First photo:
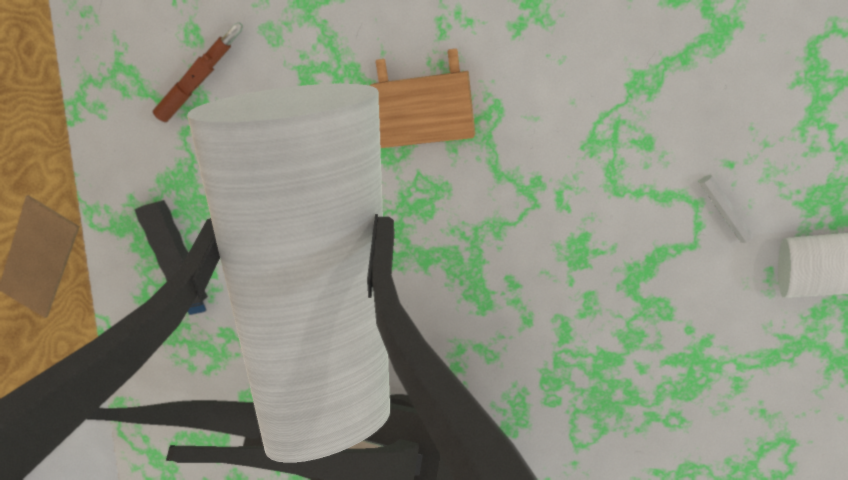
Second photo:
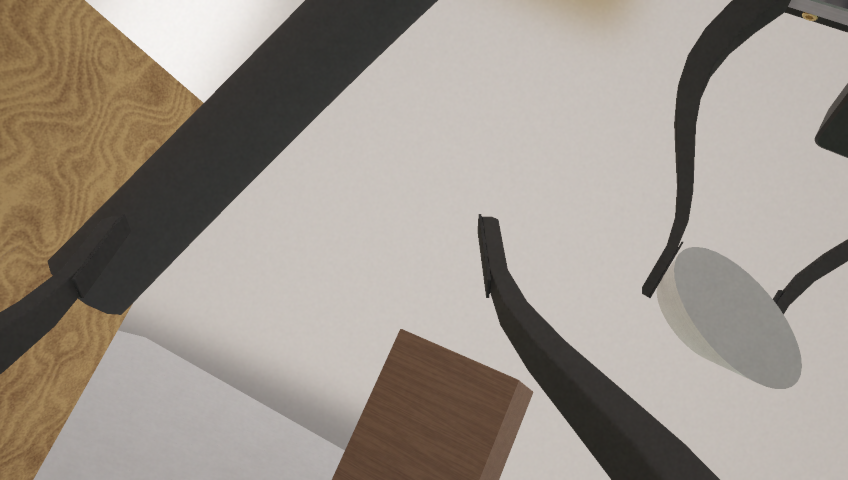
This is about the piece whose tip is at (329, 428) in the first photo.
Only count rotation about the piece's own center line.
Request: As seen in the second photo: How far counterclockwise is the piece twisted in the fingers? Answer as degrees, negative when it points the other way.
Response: -26
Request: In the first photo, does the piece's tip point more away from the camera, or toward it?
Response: away
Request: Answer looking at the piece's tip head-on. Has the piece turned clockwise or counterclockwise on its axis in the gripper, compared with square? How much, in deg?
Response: clockwise, 26°
